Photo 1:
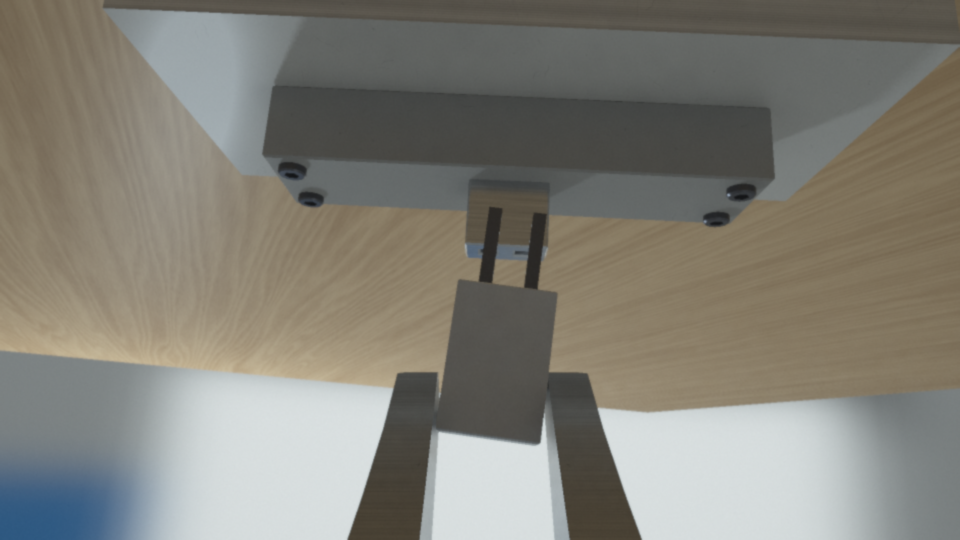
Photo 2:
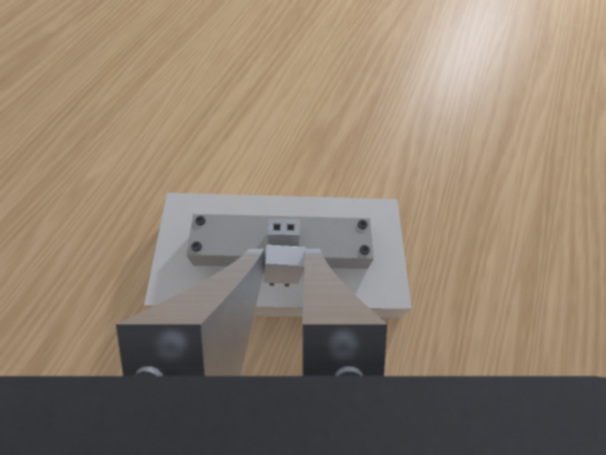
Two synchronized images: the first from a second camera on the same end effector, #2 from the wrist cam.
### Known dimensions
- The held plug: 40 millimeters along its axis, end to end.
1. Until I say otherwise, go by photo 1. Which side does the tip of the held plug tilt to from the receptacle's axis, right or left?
right
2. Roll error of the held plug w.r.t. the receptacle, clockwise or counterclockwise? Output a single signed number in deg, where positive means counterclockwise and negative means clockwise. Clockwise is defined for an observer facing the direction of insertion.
0
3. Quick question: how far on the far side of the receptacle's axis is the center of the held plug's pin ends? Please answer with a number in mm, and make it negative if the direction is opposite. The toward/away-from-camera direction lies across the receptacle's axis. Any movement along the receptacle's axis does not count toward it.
-35.4
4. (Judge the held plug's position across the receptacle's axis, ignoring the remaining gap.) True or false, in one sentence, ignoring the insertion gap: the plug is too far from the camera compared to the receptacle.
False, it is not too far from the camera.
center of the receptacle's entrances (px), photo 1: (505, 253)
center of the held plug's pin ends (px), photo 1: (517, 212)
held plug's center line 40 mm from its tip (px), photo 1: (487, 437)
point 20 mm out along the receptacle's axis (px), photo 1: (501, 338)
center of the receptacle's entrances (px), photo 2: (283, 227)
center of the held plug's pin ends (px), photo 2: (279, 284)
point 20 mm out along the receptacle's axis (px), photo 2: (283, 209)
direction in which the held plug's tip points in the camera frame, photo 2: [-0.14, 0.44, 0.89]
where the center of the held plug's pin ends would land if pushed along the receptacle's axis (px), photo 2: (279, 285)
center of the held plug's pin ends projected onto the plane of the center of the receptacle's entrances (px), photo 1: (518, 196)
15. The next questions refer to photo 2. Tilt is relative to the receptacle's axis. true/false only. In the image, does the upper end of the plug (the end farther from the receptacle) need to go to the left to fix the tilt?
true
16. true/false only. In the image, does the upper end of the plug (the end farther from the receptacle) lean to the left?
false
